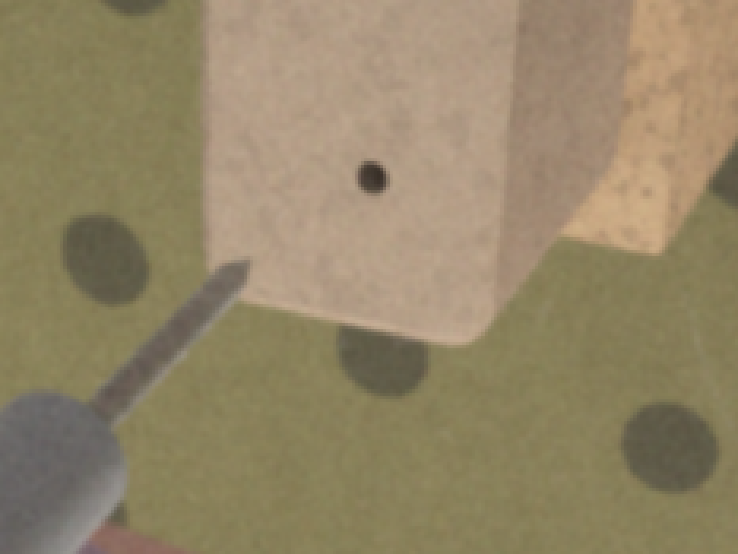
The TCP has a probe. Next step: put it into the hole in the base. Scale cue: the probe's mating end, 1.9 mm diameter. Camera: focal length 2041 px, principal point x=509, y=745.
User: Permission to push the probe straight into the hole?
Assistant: No. Shift the probe 2 mm toward the bottom of the picture. Then slide it straight in.
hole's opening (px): x=372, y=177
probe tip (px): x=249, y=260
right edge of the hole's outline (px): x=388, y=179
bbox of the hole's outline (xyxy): [356, 160, 388, 194]
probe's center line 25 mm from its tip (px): x=52, y=464
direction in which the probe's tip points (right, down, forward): [0.28, -0.57, 0.77]
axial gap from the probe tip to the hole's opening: 20 mm
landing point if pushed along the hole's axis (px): x=373, y=144
